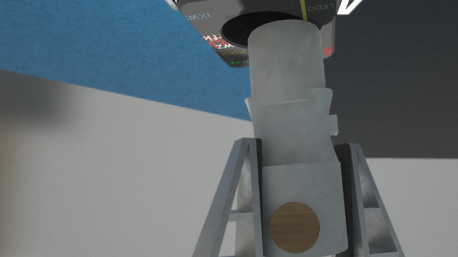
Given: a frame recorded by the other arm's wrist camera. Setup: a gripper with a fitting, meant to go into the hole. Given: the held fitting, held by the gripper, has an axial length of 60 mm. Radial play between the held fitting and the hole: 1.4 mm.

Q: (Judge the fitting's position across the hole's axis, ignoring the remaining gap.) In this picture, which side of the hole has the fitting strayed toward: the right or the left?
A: It has strayed toward the right.
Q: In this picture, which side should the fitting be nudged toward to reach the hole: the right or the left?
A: It should be nudged toward the left.
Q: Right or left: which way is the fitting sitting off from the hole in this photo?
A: right
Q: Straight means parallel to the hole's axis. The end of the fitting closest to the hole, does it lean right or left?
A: It leans left.
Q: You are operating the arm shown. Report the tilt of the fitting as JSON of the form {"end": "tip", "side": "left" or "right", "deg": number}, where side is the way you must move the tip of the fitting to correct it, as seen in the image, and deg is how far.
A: {"end": "tip", "side": "right", "deg": 2}
